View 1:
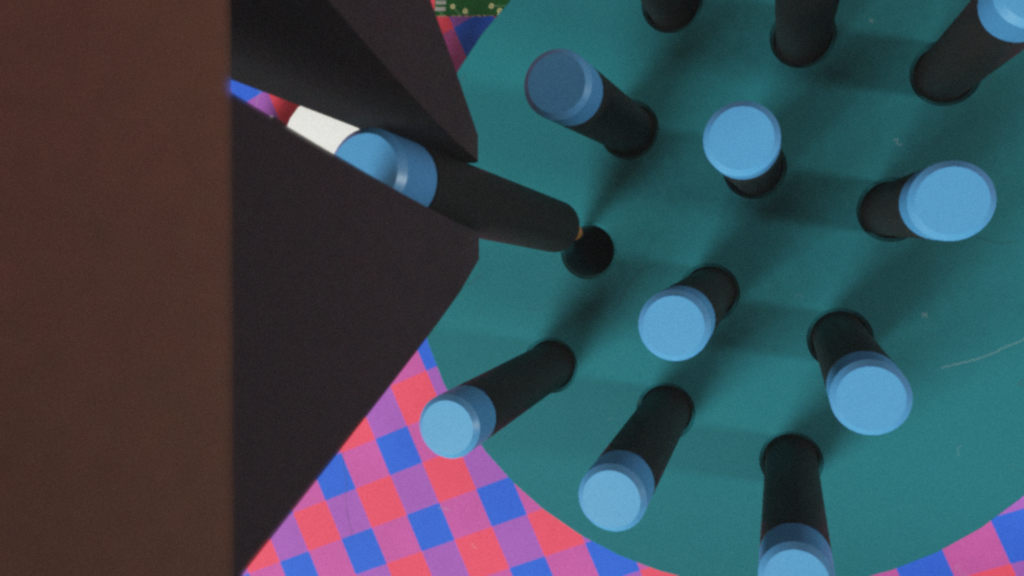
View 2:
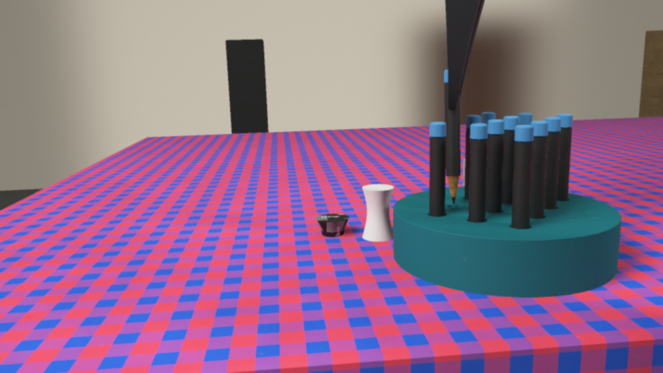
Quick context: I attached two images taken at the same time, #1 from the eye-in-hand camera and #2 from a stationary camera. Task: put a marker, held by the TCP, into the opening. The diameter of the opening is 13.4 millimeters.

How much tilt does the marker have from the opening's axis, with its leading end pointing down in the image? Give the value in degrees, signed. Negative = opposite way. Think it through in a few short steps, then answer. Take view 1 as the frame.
Leading end at x=581, y=234
50 mm back along its center line: x=517, y=215
If it were straight, that would be at x=525, y=236
The difference has a component of 21.3 px up in the image
At about 4.86 px/mm, that's 21.3 / 4.86 = 4.4 mm
Its rear end leans asin(4.4 / 50) = 5° that way, so its leading end points down in the image
=> 5
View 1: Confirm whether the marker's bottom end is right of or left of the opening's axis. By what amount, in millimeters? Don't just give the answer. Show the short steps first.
Leading end at x=581, y=234, opening at x=588, y=250
Gap along the axis ≈ 0.2 mm
Pushed straight in, it lands at x=581, y=234
Its miss has a component of 6.6 px left
Scale that way ≈ 3.71 px/mm
Offset = 6.6 / 3.71 = 1.8 mm
=> Left, 1.8 mm
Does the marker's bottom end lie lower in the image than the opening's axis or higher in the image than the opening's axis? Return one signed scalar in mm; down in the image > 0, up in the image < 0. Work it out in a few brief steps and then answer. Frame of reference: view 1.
Leading end at x=581, y=234, opening at x=588, y=250
Gap along the axis ≈ 0.2 mm
Pushed straight in, it lands at x=581, y=234
Its miss has a component of 16.2 px up in the image
Scale that way ≈ 3.79 px/mm
Offset = 16.2 / 3.79 = 4.3 mm
=> -4.3
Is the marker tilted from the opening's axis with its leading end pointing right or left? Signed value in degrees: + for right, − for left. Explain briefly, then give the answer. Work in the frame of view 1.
Leading end at x=581, y=234
50 mm back along its center line: x=517, y=215
If it were straight, that would be at x=525, y=236
The difference has a component of 9.2 px left
At about 4.63 px/mm, that's 9.2 / 4.63 = 2.0 mm
Its rear end leans asin(2.0 / 50) = 2° that way, so its leading end points right
=> 2
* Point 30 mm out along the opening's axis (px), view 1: x=559, y=254
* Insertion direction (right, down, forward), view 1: [0.31, -0.07, 0.95]
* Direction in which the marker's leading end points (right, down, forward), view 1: [0.35, 0.02, 0.94]
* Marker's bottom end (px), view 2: x=453, y=204
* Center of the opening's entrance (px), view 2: x=455, y=205
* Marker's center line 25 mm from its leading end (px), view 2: x=453, y=174
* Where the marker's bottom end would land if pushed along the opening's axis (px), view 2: x=453, y=204
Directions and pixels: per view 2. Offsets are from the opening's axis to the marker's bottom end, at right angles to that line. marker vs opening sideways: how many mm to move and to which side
1.3 mm, right
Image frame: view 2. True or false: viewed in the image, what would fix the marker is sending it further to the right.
True
